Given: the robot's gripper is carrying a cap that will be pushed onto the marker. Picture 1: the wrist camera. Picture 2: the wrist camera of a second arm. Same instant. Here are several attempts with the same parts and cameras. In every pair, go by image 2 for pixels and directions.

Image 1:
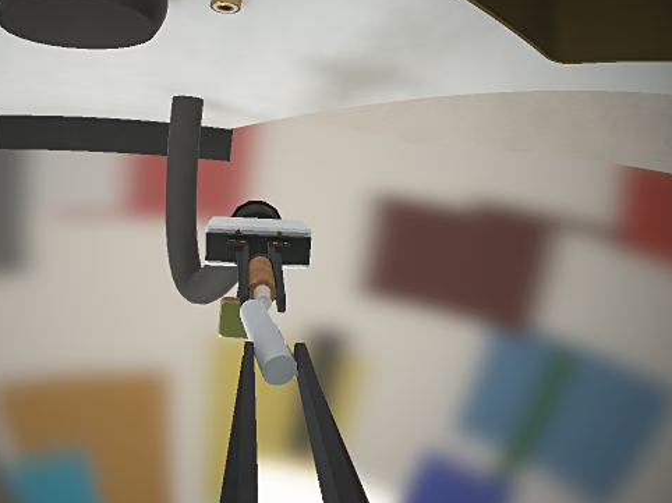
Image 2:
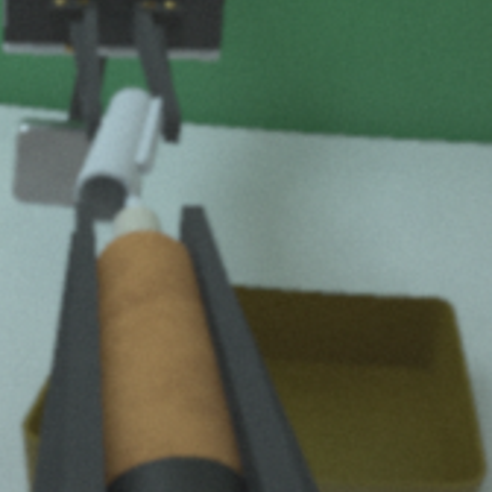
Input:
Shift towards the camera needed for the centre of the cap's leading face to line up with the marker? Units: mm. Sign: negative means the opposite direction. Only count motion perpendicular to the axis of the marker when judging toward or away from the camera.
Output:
0
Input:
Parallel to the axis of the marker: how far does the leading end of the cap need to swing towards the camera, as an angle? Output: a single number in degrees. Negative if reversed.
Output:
-1
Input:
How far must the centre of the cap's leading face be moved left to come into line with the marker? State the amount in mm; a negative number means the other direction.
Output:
-6
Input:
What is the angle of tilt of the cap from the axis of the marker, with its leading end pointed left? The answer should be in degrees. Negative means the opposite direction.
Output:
10
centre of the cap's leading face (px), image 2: (103,198)
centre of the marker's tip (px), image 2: (133,202)

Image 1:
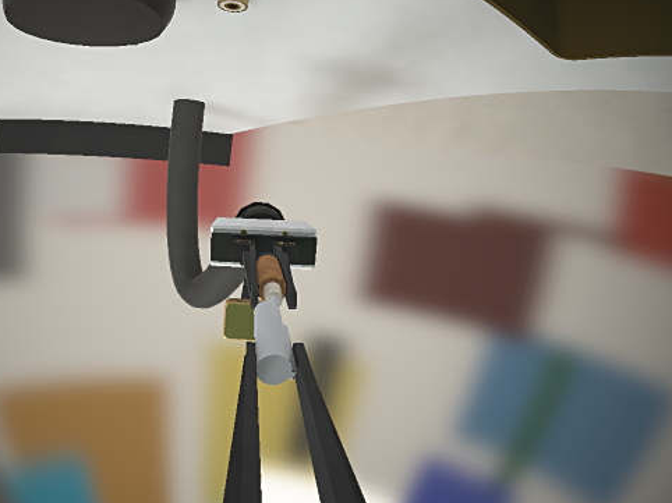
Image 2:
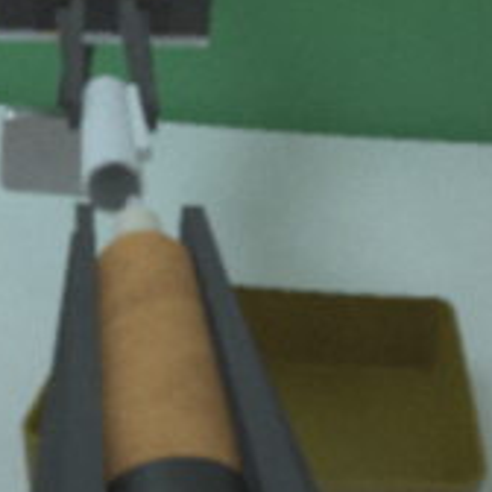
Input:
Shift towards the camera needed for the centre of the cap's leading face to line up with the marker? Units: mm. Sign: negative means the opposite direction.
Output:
-3
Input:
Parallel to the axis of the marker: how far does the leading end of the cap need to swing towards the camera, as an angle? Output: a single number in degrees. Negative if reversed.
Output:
0
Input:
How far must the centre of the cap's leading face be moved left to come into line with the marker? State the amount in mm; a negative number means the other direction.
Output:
-3
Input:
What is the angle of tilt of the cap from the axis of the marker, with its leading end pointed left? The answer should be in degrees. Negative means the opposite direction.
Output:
0
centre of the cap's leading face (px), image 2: (114,188)
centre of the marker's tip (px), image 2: (133,202)

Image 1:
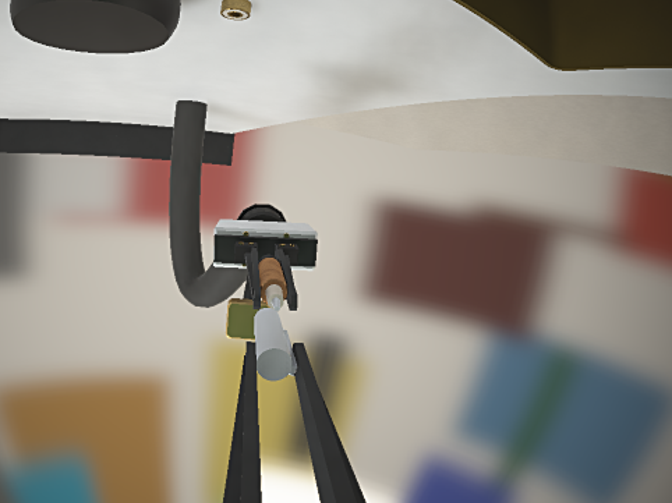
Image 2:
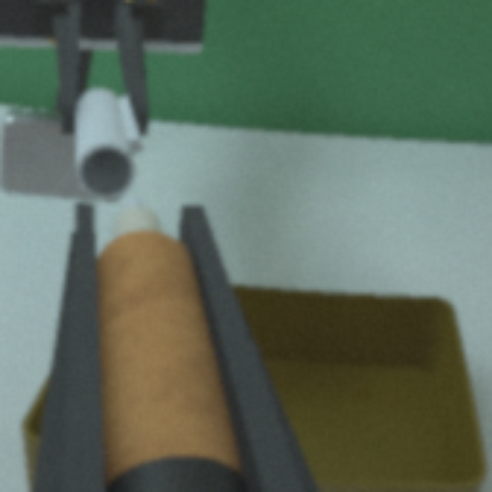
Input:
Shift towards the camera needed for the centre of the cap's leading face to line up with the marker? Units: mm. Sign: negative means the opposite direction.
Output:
-3
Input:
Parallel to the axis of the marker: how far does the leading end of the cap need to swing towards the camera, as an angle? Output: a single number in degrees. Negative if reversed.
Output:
-6
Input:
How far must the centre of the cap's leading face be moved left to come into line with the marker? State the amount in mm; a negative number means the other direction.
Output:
-5
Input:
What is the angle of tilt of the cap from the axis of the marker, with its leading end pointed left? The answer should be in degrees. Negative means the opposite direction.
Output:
-1
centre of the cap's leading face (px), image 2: (106,172)
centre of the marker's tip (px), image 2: (133,202)

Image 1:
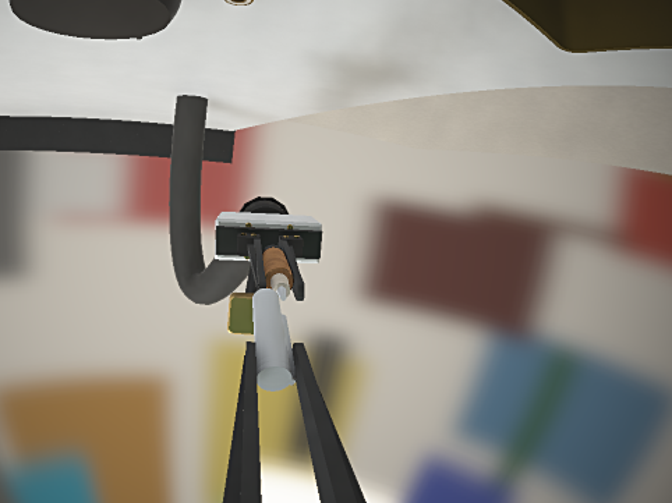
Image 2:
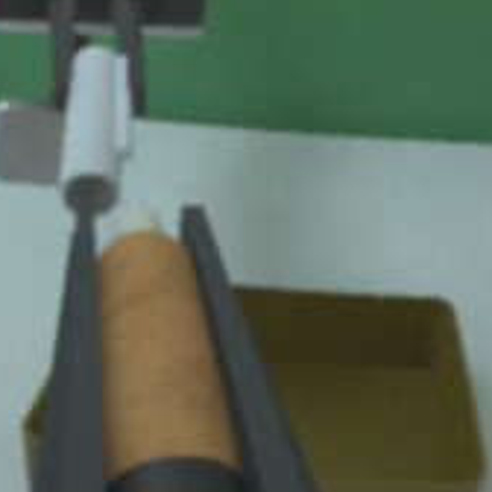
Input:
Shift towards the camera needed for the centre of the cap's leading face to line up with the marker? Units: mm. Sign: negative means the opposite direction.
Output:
-1
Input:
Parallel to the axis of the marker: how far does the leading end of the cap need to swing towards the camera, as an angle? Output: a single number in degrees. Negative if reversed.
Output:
12
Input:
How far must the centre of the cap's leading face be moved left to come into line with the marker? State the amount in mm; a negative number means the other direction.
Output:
-8
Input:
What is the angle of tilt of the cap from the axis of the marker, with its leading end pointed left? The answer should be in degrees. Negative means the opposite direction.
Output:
3
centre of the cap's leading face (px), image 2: (90,196)
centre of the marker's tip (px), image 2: (133,202)

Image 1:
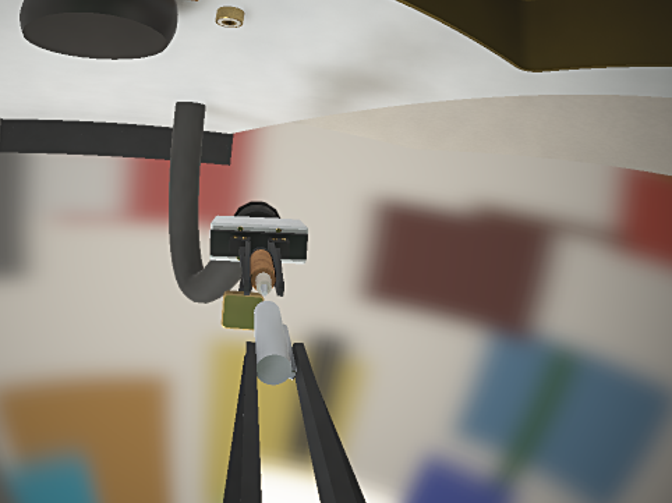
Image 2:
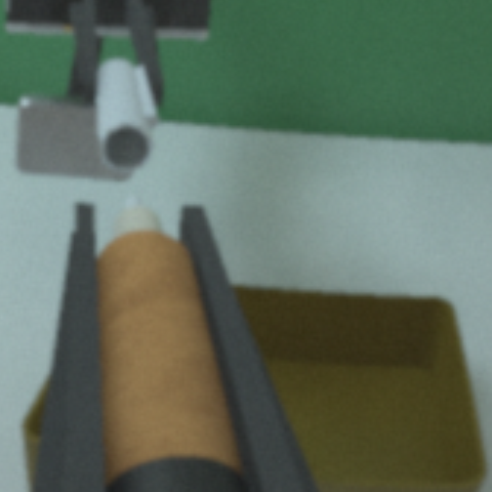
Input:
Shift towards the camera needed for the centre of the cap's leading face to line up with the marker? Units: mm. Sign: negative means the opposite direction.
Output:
0
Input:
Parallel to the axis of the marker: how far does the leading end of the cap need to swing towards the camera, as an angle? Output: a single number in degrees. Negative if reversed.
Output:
0
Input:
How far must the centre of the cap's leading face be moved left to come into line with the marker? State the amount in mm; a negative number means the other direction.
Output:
0
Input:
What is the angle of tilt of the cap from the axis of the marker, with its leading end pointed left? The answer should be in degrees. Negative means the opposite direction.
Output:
0
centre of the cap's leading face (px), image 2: (126,148)
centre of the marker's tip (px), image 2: (133,202)

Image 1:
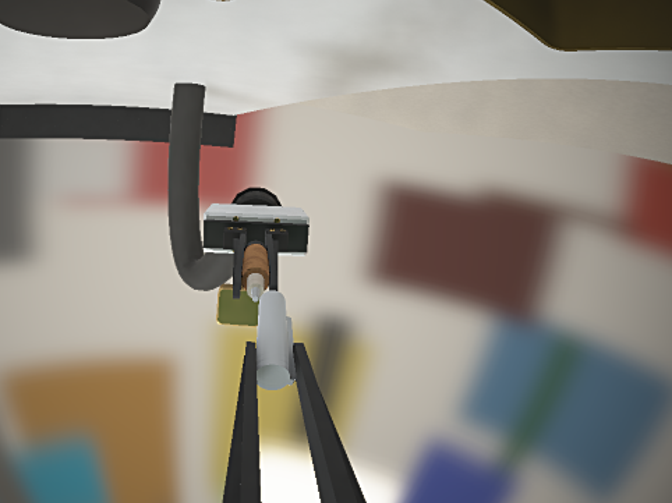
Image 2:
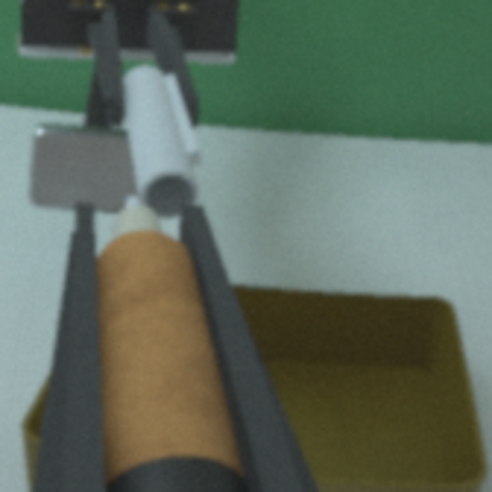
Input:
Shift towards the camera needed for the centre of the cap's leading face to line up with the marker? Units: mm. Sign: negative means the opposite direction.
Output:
3
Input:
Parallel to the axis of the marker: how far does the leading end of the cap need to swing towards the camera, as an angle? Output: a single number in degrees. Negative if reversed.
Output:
7
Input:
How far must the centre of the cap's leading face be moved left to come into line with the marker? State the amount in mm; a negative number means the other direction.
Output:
7
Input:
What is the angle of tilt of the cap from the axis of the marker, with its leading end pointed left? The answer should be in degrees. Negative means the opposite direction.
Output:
0
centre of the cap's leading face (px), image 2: (169,196)
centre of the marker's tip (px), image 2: (133,202)
